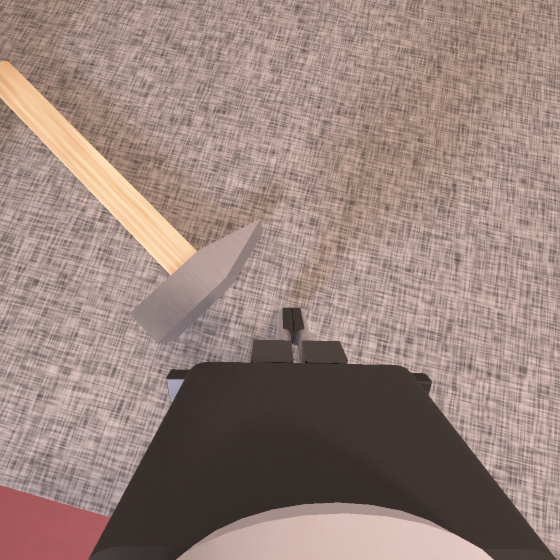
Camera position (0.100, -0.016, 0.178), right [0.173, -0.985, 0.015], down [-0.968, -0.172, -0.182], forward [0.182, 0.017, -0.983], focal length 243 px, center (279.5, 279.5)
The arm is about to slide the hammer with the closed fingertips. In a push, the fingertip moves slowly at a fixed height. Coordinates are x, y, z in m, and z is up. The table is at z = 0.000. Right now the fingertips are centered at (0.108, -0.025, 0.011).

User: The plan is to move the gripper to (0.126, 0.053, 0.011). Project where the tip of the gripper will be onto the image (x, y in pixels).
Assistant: (186, 271)

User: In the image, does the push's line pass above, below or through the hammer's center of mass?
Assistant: Through it

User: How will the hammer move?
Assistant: It slides along with almost no turn.
